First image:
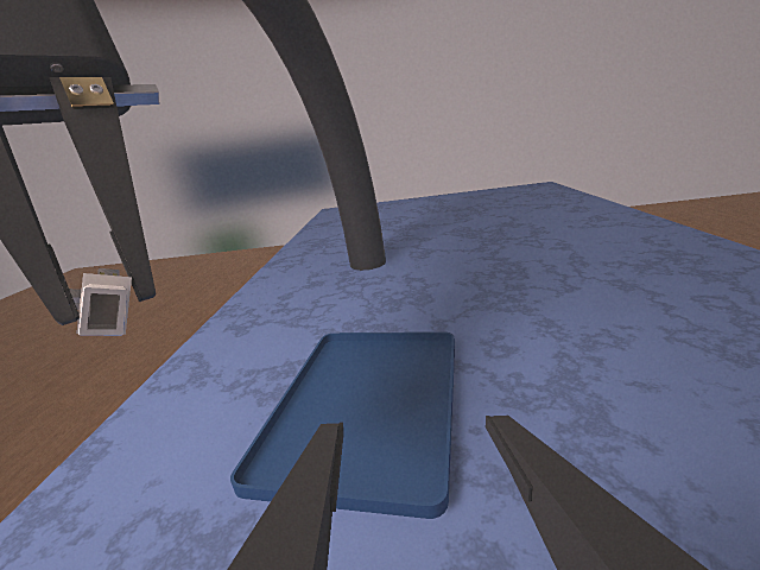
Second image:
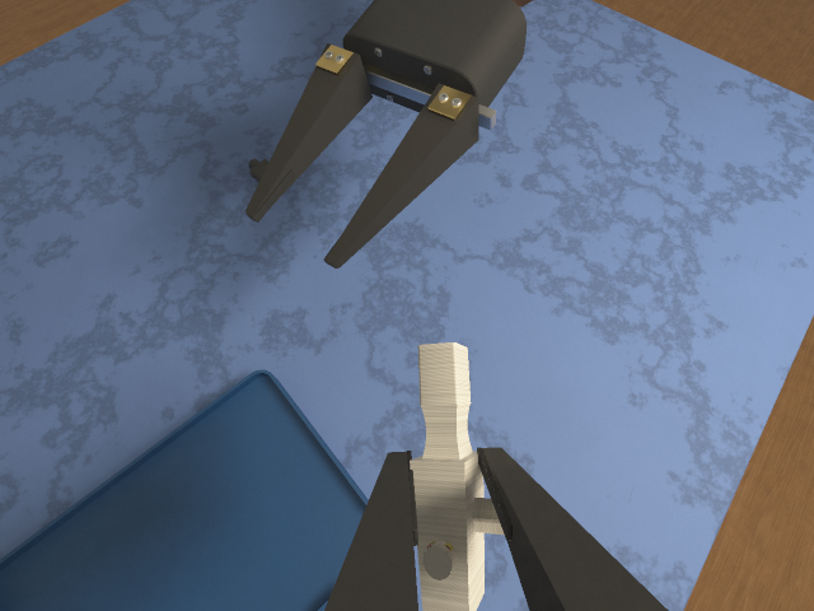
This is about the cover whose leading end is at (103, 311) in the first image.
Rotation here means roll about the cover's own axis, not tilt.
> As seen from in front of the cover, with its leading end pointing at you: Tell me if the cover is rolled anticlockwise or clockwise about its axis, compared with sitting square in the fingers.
Clockwise

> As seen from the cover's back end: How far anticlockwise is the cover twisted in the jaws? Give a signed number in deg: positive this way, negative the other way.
24

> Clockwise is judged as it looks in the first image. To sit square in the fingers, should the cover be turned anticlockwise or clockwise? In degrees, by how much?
24° anticlockwise
